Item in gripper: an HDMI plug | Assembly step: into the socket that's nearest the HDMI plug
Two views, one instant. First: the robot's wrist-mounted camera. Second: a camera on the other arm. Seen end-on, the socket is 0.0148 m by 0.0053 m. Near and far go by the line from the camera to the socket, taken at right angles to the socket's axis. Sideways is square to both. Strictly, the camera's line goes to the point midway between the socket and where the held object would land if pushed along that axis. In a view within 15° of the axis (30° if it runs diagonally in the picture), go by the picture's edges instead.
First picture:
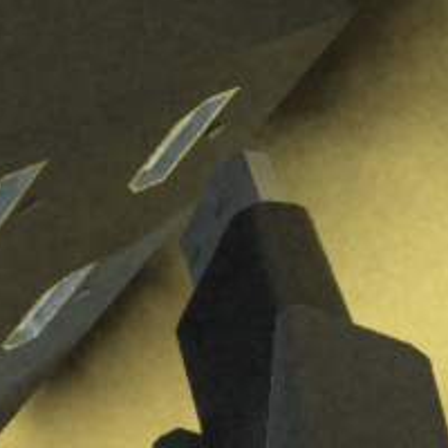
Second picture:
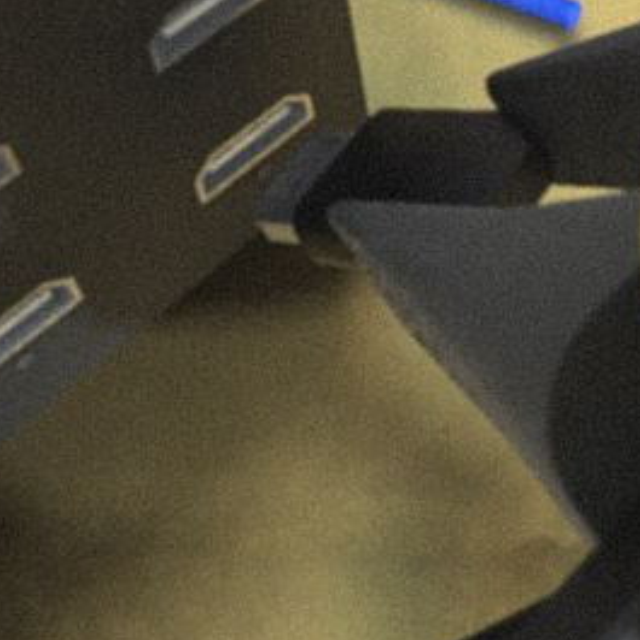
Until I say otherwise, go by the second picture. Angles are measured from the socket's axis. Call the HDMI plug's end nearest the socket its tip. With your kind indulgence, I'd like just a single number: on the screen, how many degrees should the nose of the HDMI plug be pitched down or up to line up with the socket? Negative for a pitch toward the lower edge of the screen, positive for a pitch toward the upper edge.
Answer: +22°

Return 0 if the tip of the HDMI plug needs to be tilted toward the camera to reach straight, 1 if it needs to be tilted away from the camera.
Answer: 0
